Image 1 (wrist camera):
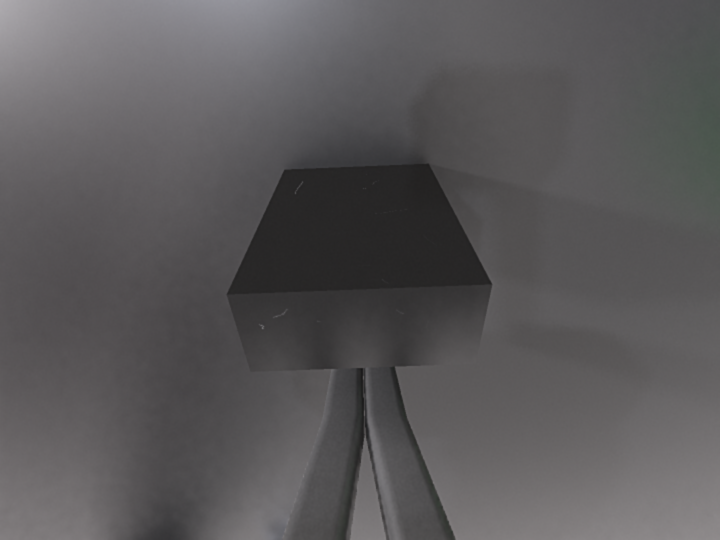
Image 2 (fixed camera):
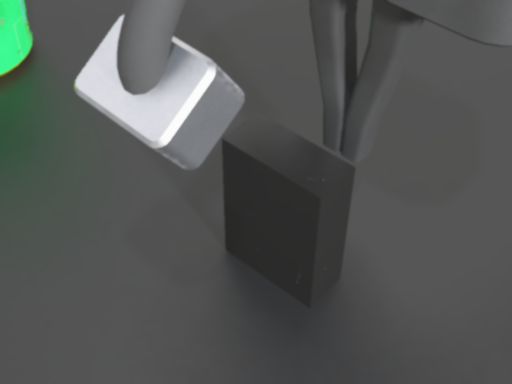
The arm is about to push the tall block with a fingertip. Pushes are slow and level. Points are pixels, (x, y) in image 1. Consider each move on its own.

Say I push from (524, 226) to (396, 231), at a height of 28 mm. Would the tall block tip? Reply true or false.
false

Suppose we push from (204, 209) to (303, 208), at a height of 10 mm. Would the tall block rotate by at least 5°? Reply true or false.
false

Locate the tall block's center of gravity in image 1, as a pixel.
(358, 245)
